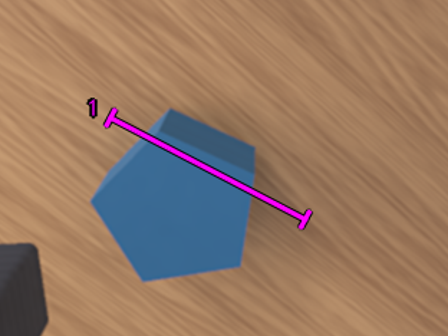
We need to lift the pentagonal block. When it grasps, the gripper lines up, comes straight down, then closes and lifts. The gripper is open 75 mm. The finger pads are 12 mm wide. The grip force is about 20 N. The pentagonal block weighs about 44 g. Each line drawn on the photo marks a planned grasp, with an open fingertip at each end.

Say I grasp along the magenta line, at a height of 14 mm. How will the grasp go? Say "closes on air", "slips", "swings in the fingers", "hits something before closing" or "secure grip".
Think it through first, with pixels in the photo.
Open fingertips: (110, 117) and (305, 219)
Way in: clear.
The fingers overlap it by 11 mm from their tips.
Width at the pads: 43 mm
Once gripped, the pads press on it about 20° from head-on.
Weight: about 44 g
Center of mass: (182, 196), 14 mm horizontally from the middle of where it's gripped
The pads can hold that.
Answer: secure grip
